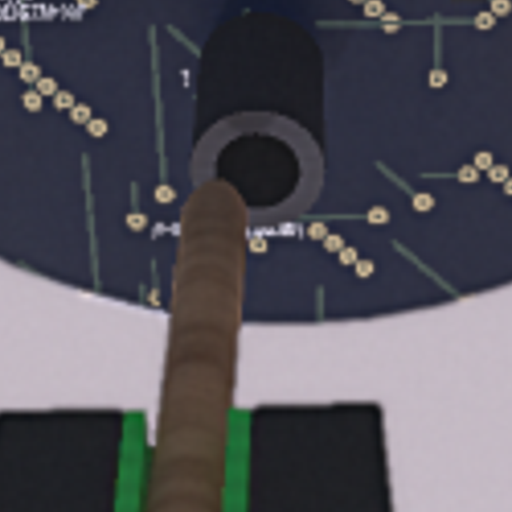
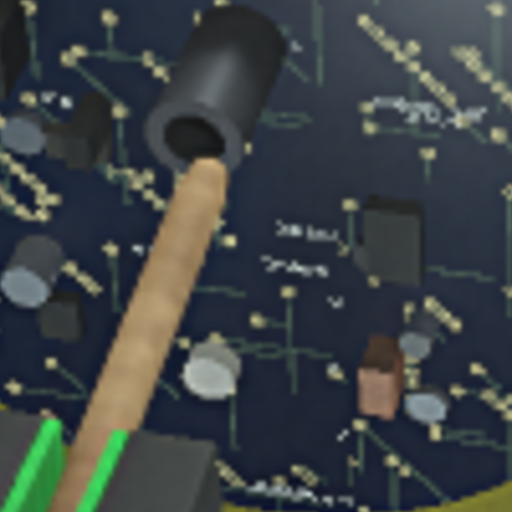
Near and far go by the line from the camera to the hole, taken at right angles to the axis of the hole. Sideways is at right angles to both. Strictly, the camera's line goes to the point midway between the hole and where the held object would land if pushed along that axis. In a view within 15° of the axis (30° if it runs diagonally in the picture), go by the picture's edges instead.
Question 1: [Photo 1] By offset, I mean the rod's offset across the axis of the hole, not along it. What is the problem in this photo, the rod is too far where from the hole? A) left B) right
A

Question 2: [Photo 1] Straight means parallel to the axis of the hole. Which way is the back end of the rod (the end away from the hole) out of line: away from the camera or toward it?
Toward it
